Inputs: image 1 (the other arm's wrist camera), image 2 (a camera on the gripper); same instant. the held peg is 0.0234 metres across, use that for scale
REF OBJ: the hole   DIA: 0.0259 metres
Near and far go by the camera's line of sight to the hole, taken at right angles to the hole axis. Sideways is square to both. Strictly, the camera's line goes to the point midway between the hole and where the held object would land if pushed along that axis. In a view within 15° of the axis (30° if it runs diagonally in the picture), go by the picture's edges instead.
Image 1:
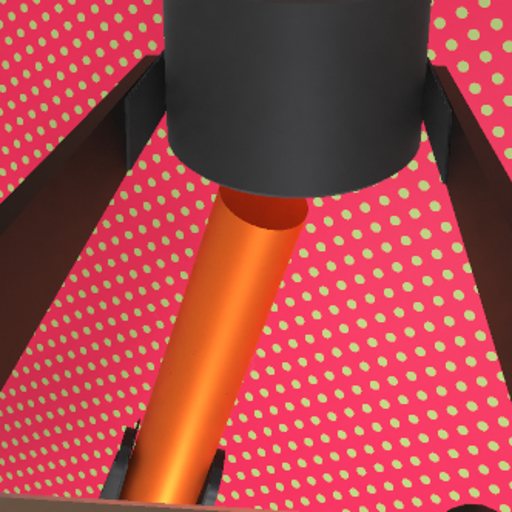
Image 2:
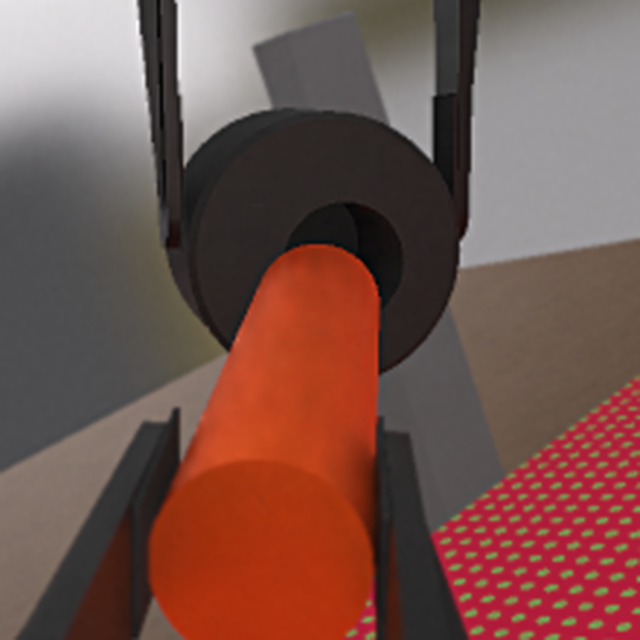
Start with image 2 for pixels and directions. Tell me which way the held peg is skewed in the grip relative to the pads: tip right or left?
right
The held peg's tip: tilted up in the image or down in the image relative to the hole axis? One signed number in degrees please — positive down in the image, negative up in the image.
-12
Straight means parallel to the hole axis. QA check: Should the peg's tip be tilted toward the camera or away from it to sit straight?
The tip should be tilted 12° toward the camera.
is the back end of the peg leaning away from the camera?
no
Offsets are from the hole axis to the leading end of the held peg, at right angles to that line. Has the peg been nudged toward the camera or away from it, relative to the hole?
Toward it
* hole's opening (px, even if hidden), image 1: [308, 129]
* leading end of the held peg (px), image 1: [264, 197]
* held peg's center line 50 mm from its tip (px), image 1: [213, 340]
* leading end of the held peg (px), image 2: [317, 304]
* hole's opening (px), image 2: [343, 264]
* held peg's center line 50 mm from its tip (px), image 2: [301, 379]
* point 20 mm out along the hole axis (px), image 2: [370, 277]
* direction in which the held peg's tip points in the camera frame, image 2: [0.09, -0.24, 0.97]
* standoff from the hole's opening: 22 mm
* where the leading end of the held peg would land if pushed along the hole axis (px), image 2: [292, 287]
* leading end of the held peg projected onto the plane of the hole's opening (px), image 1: [264, 118]
